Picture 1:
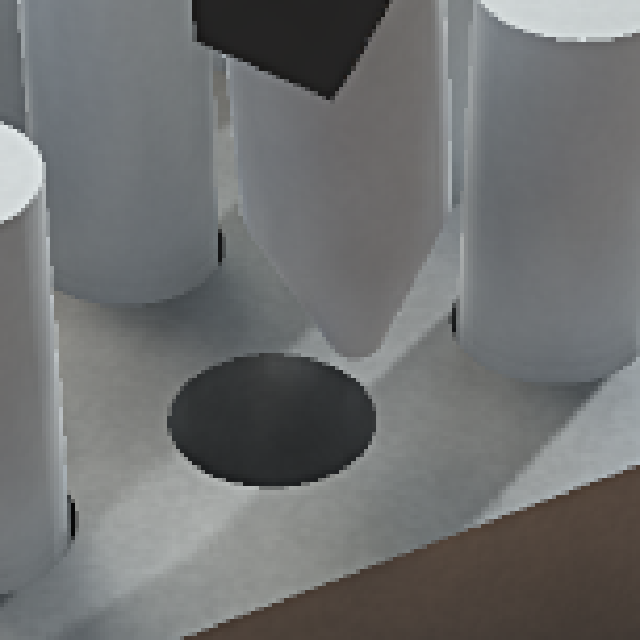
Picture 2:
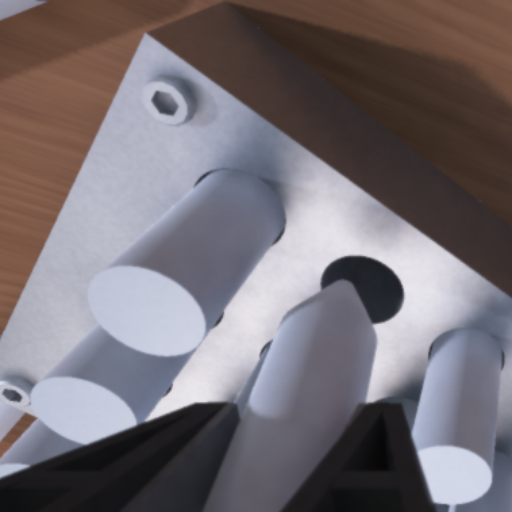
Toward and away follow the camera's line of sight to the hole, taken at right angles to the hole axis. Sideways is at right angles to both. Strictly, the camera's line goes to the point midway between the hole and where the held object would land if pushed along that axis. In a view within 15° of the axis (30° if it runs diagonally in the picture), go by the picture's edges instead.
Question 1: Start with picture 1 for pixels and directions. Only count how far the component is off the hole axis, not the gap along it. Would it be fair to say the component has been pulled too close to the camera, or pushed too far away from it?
pulled
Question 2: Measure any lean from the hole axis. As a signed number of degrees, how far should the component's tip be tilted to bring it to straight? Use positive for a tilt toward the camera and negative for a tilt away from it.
+3°
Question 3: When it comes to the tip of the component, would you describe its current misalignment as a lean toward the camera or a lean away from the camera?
Away
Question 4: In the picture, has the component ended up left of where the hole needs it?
No
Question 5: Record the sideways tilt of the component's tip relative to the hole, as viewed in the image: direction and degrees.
Right, 4°
